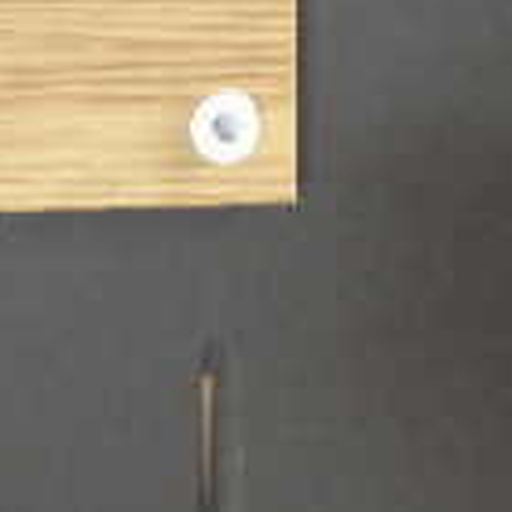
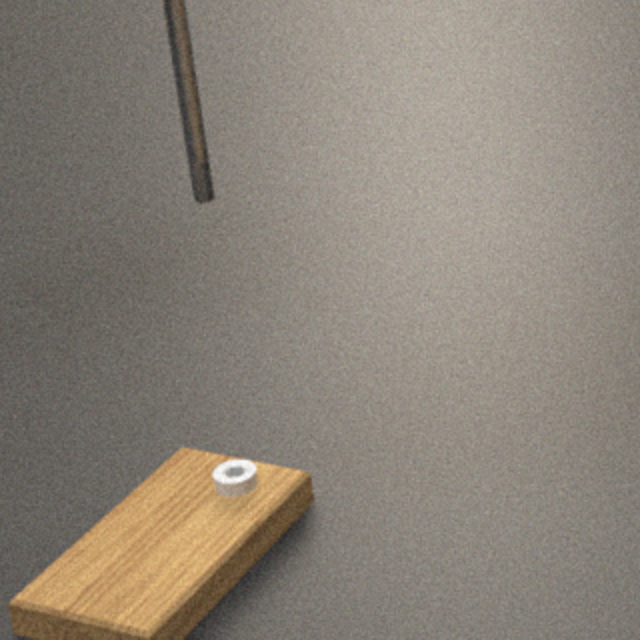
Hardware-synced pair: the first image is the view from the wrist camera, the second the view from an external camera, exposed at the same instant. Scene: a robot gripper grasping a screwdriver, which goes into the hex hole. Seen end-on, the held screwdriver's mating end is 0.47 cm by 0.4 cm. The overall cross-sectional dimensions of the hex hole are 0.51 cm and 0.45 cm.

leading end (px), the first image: (219, 354)
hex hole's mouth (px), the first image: (224, 129)
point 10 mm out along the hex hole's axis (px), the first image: (224, 152)
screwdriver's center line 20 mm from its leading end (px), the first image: (219, 430)
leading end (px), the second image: (204, 200)
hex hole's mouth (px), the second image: (234, 471)
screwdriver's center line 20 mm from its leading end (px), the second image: (191, 118)
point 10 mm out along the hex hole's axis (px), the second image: (229, 436)
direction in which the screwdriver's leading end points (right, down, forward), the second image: [0.05, 0.92, 0.38]
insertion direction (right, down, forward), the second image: [0.03, 0.91, 0.40]
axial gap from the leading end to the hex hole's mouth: 72.9 mm
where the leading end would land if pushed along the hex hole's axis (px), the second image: (243, 473)
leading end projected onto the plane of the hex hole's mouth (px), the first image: (225, 145)
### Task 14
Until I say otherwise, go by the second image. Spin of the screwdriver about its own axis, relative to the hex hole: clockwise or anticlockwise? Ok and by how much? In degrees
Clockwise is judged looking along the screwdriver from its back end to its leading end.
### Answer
Unclear from this view: probably between 6.0° clockwise and 23.0° anticlockwise. A closer look or another angle would help.
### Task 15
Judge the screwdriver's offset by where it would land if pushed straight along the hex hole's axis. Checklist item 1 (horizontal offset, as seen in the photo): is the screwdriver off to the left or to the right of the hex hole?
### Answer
Right
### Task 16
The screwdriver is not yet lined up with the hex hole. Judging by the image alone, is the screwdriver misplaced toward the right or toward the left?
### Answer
Toward the right
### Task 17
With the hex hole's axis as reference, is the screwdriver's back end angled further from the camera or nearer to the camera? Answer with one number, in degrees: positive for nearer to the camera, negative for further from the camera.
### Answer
-1.5
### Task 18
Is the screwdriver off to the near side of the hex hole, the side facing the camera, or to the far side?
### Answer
near
